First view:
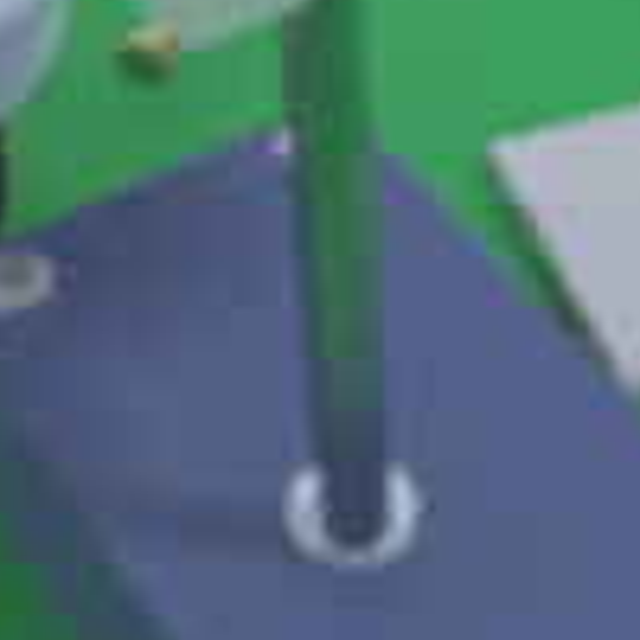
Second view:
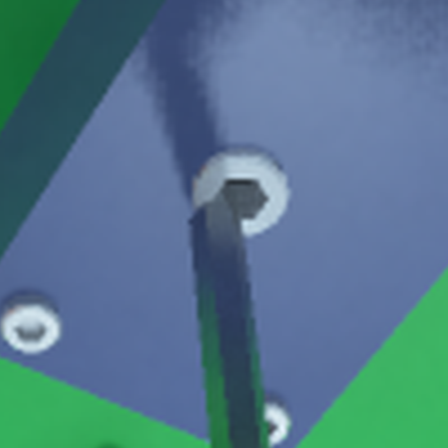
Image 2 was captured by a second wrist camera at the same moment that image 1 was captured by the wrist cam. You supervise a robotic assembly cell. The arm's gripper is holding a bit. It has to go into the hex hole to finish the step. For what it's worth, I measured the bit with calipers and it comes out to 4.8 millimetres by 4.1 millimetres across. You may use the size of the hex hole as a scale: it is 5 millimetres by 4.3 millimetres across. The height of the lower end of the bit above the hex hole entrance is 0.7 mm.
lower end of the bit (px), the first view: x=356, y=527
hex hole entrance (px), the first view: x=351, y=501
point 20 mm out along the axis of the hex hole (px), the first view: x=337, y=290
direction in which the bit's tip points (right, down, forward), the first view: [0.05, 0.78, 0.63]
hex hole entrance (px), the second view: x=241, y=199
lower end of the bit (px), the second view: x=215, y=219
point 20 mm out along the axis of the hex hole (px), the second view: x=260, y=343
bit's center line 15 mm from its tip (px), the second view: x=227, y=325
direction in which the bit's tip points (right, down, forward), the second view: [-0.10, -0.73, 0.68]
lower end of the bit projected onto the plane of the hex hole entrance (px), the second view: x=214, y=214
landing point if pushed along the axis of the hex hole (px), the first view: x=357, y=535

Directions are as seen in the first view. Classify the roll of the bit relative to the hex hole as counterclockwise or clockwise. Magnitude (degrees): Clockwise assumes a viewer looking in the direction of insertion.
4° clockwise

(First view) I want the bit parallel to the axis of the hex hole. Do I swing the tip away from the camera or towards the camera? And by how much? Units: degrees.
0°

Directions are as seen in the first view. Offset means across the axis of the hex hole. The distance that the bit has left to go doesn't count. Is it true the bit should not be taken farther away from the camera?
No

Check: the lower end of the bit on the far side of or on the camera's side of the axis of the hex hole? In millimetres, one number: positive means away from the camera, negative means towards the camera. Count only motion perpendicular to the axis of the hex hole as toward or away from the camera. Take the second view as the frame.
1.3

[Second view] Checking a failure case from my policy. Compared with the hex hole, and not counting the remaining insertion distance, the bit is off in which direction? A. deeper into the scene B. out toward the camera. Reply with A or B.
A
